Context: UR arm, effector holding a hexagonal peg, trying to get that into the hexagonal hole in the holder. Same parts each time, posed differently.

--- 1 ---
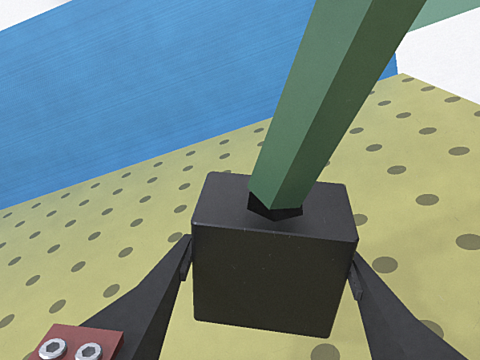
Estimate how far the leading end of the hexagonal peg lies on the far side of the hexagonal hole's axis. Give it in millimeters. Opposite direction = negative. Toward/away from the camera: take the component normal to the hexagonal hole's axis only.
-0.1
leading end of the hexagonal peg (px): [277, 185]
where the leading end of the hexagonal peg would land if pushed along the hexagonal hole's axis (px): [274, 203]
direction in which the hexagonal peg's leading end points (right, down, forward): [-0.17, 0.59, 0.79]

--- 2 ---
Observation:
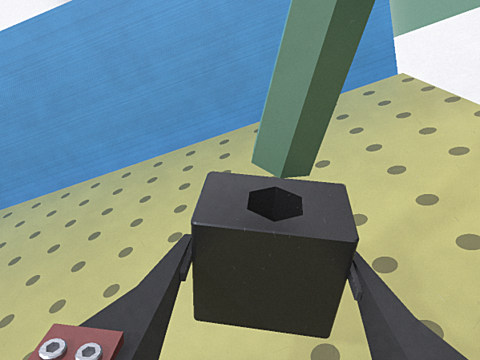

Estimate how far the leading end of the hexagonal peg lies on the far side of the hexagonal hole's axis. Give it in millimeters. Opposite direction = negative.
-0.1
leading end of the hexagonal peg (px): [280, 160]
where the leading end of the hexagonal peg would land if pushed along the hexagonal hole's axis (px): [275, 203]
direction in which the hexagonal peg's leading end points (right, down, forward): [-0.17, 0.80, 0.58]

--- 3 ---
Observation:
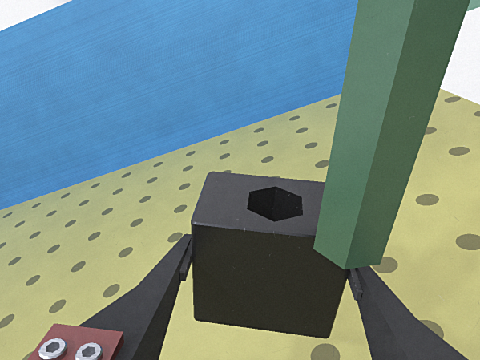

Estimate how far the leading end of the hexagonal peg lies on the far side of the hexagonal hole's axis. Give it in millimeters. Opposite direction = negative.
-16.4
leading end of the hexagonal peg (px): [347, 243]
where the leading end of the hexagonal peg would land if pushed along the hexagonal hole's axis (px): [346, 245]
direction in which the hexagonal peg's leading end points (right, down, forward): [0.01, 0.81, 0.58]

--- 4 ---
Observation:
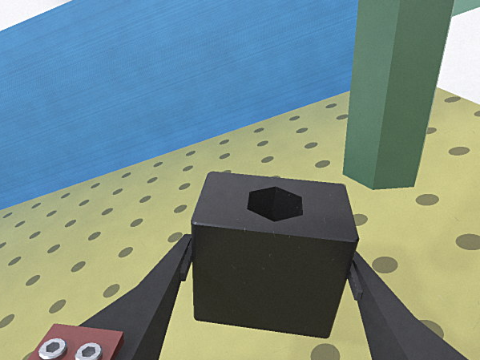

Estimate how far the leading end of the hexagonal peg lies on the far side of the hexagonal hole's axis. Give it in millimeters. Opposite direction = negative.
-5.4
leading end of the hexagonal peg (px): [380, 171]
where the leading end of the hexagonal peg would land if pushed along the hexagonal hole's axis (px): [362, 230]
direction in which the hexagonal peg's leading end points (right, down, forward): [0.09, 0.85, 0.52]

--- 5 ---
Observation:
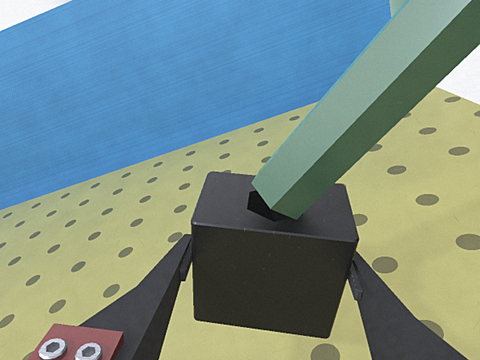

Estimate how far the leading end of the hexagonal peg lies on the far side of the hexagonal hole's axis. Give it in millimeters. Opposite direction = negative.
-4.7
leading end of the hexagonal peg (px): [277, 194]
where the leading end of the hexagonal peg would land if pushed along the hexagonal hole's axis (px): [275, 209]
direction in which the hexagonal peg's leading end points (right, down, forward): [-0.55, 0.66, 0.51]

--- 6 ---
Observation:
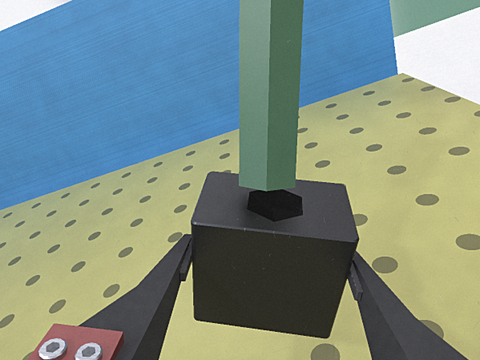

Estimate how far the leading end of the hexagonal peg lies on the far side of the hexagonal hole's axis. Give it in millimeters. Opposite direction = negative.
2.6
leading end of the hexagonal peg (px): [267, 182]
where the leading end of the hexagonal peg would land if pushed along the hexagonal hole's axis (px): [265, 198]
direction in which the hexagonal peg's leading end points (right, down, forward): [0.01, 0.96, 0.27]

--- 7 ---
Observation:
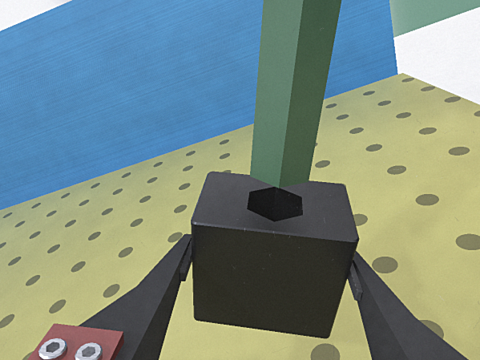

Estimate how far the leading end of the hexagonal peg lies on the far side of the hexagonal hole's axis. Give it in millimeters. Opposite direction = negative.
0.0
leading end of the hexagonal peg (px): [279, 170]
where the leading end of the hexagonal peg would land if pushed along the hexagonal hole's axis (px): [275, 202]
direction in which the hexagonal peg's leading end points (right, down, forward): [-0.03, 0.84, 0.55]

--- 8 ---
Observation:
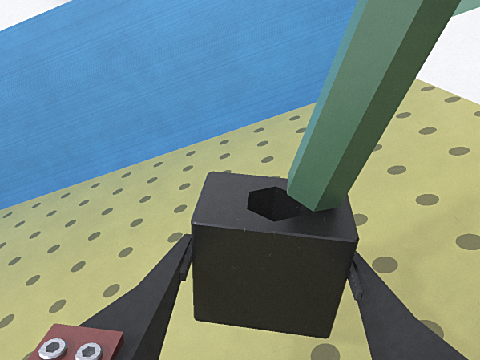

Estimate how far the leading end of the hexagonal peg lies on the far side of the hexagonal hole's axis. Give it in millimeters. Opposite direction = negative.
6.4
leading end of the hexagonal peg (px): [313, 189]
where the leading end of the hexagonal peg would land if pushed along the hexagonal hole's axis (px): [311, 199]
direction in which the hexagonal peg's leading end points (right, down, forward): [-0.17, 0.70, 0.69]
